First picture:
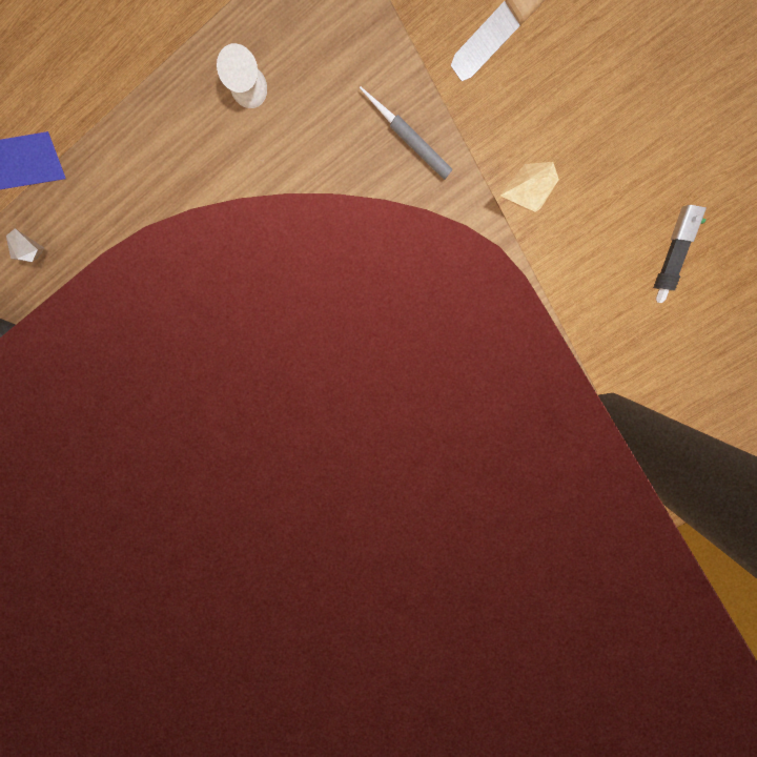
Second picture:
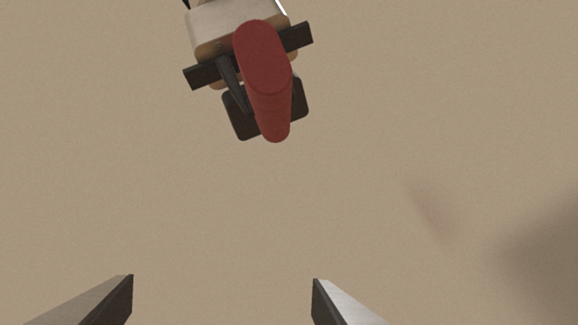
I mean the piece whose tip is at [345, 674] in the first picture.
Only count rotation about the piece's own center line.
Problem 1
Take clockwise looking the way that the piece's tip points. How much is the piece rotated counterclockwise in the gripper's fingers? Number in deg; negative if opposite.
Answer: -0.7
